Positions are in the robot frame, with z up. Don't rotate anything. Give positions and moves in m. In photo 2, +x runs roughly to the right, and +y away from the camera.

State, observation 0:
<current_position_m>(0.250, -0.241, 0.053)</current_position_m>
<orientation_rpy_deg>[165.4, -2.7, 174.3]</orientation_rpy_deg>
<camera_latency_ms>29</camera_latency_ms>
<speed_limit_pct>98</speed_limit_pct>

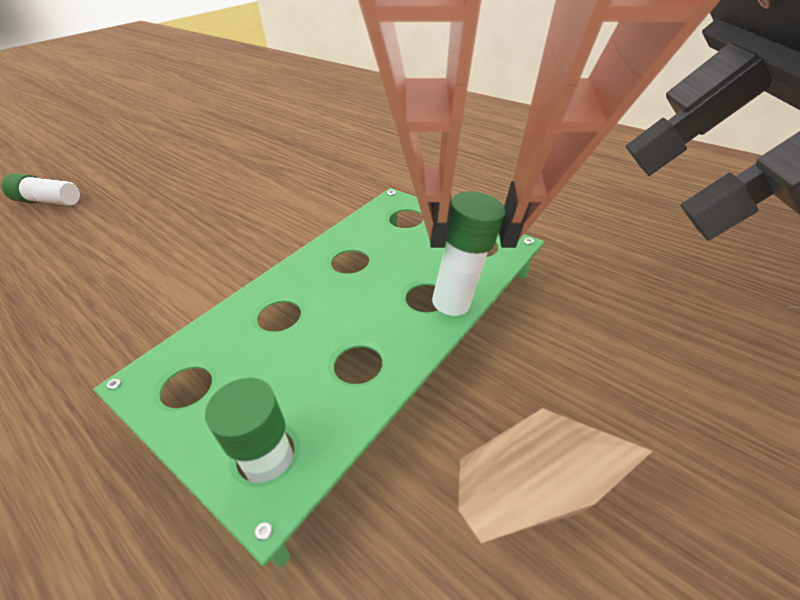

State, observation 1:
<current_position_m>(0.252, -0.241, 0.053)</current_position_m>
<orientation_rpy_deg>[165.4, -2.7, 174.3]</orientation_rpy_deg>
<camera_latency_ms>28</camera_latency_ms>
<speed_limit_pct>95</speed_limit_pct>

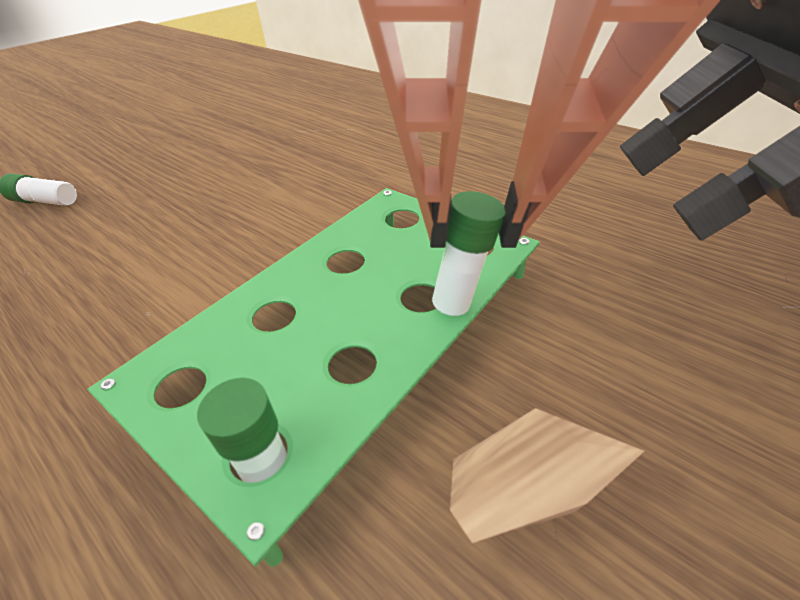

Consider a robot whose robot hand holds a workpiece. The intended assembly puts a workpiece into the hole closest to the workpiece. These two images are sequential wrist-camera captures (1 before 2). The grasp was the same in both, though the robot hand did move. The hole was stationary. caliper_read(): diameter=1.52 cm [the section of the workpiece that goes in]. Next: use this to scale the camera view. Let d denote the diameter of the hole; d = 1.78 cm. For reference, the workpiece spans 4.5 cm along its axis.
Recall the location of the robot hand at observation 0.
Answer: (0.250, -0.241, 0.053)

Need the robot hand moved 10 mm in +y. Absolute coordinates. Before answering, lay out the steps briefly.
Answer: Now at (0.252, -0.241, 0.053)
Move by (0.000, 0.010, 0.000)
x: 0.252 + 0.000 = 0.252
y: -0.241 + 0.010 = -0.231
z: 0.053 + 0.000 = 0.053
So: (0.252, -0.231, 0.053)
